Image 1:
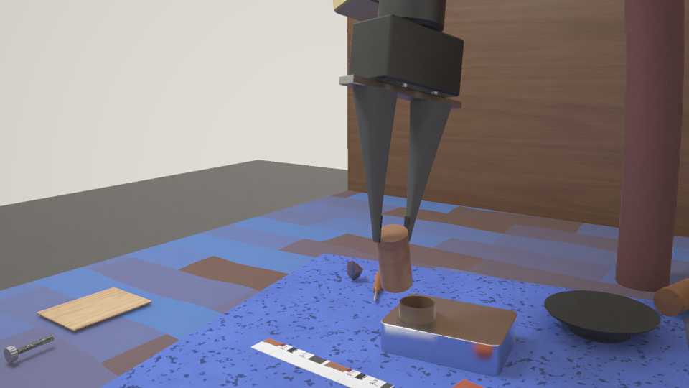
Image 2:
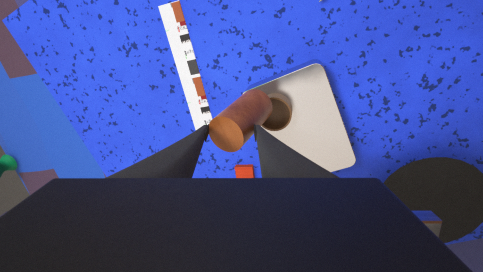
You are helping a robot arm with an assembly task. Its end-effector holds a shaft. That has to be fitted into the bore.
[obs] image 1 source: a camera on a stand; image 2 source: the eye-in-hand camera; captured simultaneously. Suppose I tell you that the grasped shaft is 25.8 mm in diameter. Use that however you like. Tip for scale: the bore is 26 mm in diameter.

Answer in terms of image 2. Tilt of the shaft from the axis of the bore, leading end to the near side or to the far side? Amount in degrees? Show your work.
Leading end at (256, 105)
30 mm back along its center line: (238, 122)
If it were straight, that would be at (249, 118)
The difference has a component of 8.9 px to the far side
At about 1.38 px/mm, that's 8.9 / 1.38 = 6.4 mm
Its back end leans asin(6.4 / 30) = 12° that way, so its leading end points to the near side
=> near side, 12°

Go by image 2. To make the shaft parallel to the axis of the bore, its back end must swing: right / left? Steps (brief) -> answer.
Leading end at (256, 105)
30 mm back along its center line: (238, 122)
If it were straight, that would be at (249, 118)
The difference has a component of 9.4 px left
At about 1.48 px/mm, that's 9.4 / 1.48 = 6.4 mm
Its back end leans asin(6.4 / 30) = 12° that way, so its leading end points right
=> right

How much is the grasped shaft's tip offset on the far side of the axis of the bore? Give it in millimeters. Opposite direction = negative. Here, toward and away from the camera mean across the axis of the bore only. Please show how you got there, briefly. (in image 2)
Image 2: leading end at (256, 105), bore at (273, 114)
Image 1: leading end at (396, 283), bore at (417, 301)
Let g be the gap along the axis, d the offset away from image 2's camera, and s the offset to the right in image 2
s ≈ -15.2 mm
In image 2 it looks -3.2 mm out along the axis: 0.33 g + 0.94 d + 0.09 s = -3.2
In image 1 it looks 14.1 mm out along the axis: 0.93 g - 0.33 d + 0.17 s = 14.1
Solving: g = 15.3 mm, d = -7.3 mm
=> -7.3
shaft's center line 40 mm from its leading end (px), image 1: (392, 241)
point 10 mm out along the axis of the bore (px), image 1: (417, 290)
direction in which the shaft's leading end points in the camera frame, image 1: [0.13, 0.88, 0.45]
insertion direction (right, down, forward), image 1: [0.00, 0.98, 0.19]
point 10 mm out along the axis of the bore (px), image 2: (272, 118)
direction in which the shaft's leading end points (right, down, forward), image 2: [0.45, -0.47, 0.76]
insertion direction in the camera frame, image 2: [0.20, -0.38, 0.90]
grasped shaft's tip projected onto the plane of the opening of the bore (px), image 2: (259, 99)
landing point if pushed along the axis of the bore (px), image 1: (396, 301)
